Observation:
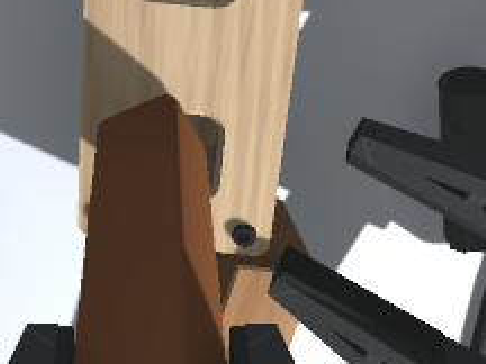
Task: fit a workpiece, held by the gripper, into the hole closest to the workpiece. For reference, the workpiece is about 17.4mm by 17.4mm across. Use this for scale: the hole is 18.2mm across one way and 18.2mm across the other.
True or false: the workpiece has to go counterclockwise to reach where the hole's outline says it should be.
False.
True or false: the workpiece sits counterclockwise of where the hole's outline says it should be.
True.
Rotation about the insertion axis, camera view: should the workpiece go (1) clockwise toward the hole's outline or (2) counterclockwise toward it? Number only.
1
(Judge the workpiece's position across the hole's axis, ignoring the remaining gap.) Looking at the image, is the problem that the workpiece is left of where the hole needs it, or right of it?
It's left of it.
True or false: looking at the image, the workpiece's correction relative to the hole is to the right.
True
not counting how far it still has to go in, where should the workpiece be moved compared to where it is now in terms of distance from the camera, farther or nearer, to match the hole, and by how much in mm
farther, 4 mm
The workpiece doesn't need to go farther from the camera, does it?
Yes, it does.
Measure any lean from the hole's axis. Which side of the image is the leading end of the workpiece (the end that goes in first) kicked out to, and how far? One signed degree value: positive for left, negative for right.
6°
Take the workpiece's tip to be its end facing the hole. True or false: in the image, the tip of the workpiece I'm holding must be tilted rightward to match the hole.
True
